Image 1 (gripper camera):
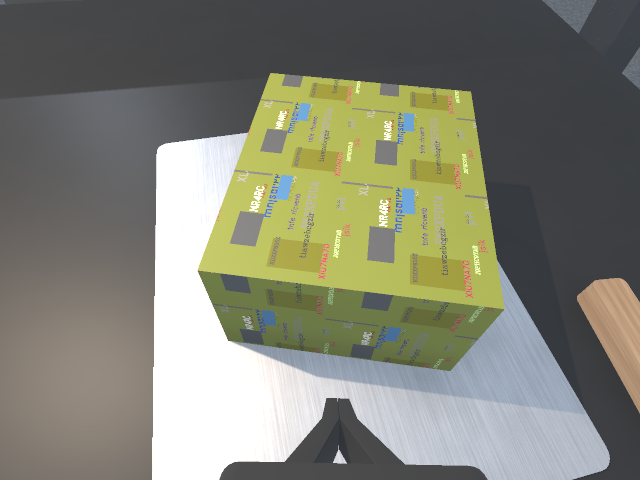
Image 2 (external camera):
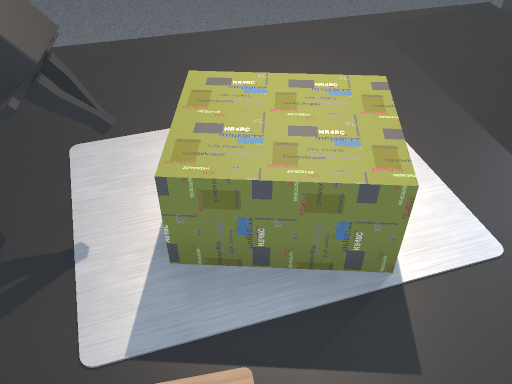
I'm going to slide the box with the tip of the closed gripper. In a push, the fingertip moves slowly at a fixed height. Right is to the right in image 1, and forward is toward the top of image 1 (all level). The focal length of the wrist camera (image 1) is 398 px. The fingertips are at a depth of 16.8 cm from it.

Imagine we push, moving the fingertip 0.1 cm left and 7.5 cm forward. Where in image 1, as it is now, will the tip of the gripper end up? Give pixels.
(332, 262)

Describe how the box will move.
It slides along with almost no turn.

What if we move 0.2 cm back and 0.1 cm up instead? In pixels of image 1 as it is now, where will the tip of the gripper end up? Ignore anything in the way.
(337, 417)

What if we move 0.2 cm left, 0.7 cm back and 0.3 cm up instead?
(334, 428)

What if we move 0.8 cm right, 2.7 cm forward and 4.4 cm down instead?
(345, 380)
